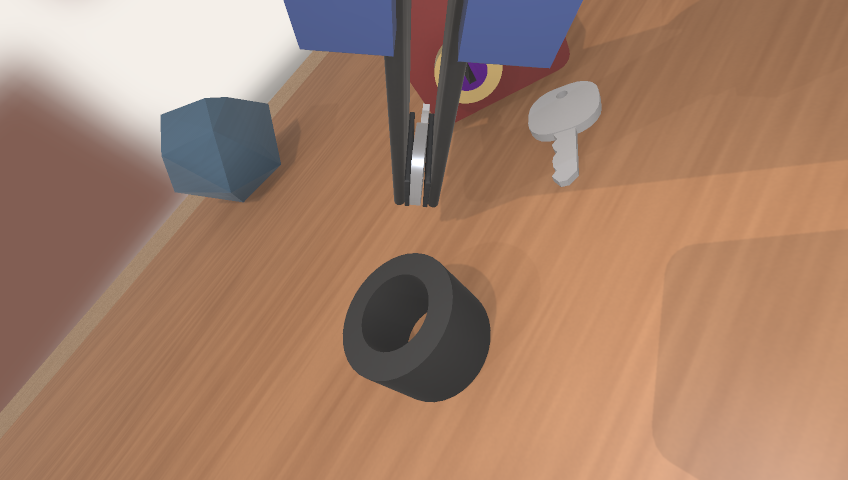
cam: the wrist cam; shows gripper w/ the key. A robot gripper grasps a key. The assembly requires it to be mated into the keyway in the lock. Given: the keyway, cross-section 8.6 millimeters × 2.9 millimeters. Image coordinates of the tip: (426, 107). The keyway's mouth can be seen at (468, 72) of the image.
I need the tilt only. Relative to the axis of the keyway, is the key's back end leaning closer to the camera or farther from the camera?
closer
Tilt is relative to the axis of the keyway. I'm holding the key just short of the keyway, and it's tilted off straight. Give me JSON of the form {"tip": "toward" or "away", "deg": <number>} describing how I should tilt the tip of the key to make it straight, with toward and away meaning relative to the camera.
{"tip": "toward", "deg": 2}
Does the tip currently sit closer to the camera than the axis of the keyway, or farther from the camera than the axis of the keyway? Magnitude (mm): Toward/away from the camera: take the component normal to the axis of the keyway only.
farther, 9.8 mm
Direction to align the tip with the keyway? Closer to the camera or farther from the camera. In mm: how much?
closer, 9.8 mm
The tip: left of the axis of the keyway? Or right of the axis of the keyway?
left
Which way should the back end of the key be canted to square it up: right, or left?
It should be canted right.
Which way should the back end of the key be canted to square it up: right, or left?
It should be canted right.
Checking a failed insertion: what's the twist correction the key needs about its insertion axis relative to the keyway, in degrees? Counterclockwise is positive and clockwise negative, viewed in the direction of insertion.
36°
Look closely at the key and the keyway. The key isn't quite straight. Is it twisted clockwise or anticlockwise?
clockwise
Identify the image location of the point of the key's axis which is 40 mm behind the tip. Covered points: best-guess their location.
(417, 177)
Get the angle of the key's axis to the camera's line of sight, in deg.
31 degrees
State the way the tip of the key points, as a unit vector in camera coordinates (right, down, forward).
[0.08, -0.77, 0.63]
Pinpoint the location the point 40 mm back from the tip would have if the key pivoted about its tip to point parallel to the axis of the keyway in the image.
(422, 180)
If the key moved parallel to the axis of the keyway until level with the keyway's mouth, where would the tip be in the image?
(426, 99)
